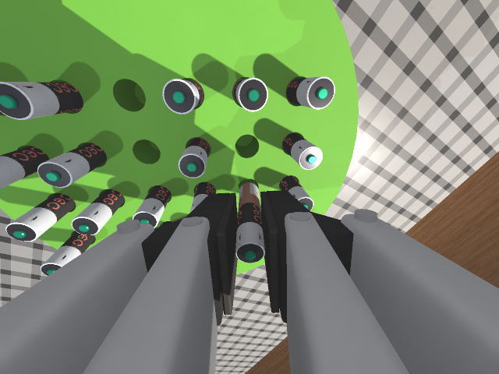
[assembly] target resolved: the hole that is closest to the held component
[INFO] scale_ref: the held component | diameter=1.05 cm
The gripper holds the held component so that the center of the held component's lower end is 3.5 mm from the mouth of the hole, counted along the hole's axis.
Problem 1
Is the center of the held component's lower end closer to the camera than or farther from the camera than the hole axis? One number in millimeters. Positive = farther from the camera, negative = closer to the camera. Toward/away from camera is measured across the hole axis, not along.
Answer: -0.4
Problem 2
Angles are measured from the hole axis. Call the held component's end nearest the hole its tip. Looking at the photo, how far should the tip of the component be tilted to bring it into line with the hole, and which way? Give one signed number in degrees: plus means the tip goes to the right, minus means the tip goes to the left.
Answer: -6.6°
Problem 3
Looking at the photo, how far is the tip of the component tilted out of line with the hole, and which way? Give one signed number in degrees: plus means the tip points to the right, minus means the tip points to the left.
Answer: 6.6°
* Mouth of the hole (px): (248, 188)
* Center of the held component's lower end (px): (248, 190)
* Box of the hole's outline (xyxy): [237, 178, 258, 197]
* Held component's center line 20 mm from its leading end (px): (249, 212)
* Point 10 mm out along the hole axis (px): (250, 197)
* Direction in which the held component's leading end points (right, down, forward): [-0.01, -0.49, 0.87]
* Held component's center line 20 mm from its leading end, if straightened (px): (254, 211)
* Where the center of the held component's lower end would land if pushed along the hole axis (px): (248, 187)
